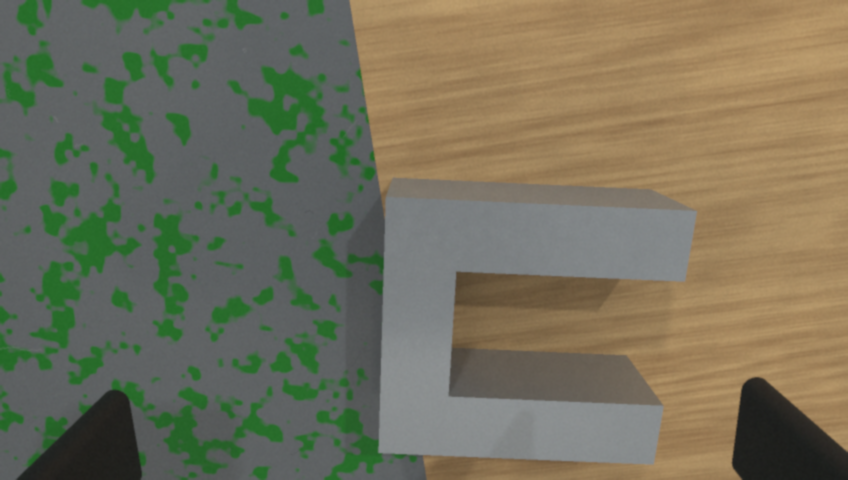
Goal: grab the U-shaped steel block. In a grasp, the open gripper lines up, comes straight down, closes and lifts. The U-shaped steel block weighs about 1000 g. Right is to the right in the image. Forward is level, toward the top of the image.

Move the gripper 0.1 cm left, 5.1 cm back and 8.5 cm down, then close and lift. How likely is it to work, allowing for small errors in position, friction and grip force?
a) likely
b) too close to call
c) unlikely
c

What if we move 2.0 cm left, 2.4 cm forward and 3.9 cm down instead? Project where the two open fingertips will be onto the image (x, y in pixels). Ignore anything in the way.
(122, 242) and (575, 232)
